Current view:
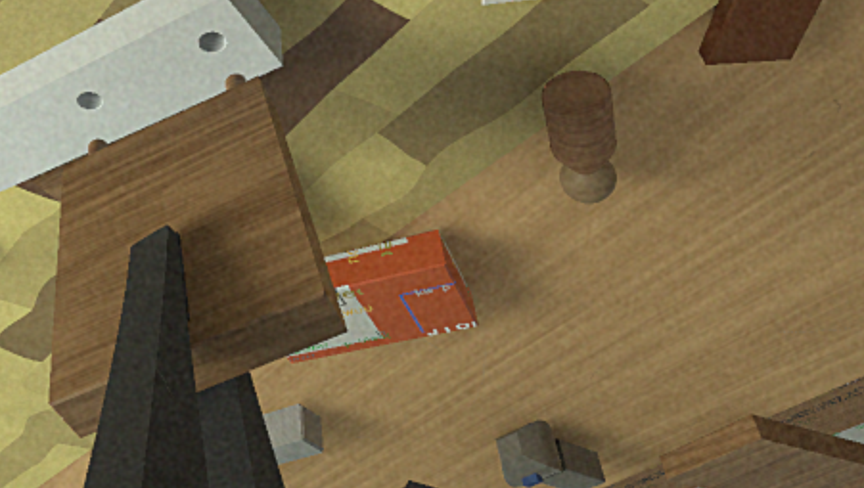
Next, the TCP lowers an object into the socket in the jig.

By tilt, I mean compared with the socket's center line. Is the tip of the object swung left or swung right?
It's swung left.
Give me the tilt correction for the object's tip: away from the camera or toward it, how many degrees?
Toward the camera, 15°
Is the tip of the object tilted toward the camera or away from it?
away
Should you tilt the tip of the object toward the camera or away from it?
toward
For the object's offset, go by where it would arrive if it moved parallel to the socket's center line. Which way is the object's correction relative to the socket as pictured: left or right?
Left
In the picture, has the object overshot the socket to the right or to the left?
It has overshot to the right.
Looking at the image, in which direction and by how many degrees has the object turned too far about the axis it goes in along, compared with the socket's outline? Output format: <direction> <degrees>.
clockwise 8
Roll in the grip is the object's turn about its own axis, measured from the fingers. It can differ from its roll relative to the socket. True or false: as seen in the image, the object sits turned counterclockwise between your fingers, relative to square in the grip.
False
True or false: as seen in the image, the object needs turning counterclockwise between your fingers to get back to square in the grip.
True
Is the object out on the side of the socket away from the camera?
Yes
